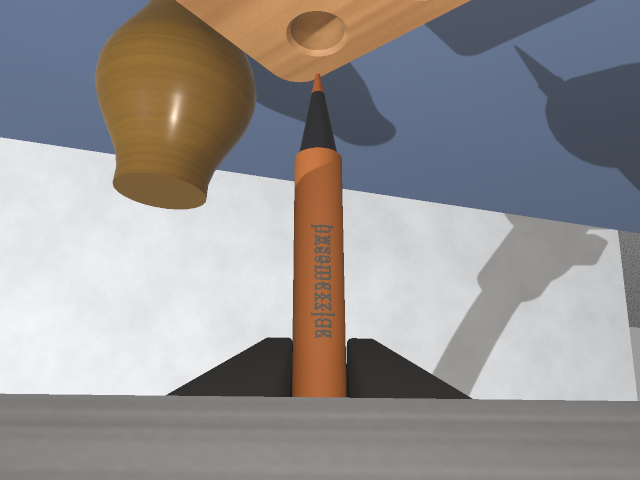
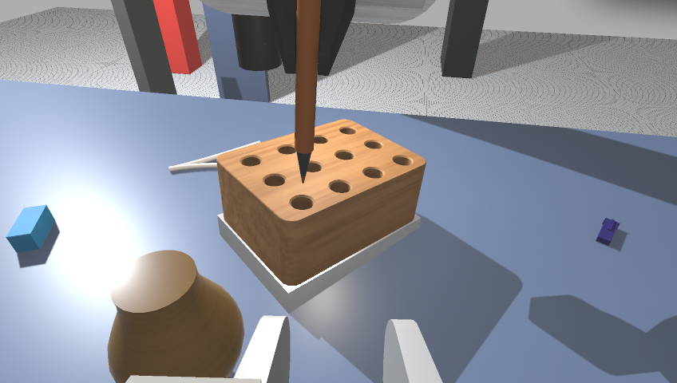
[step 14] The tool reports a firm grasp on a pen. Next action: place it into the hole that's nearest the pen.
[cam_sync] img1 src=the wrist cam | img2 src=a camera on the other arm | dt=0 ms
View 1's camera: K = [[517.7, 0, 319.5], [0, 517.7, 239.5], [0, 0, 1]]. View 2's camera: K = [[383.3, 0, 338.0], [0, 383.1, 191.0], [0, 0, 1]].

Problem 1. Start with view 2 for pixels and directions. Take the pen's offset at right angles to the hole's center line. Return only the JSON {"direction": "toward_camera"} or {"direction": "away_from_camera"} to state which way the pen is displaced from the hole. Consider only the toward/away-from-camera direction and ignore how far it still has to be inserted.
{"direction": "away_from_camera"}
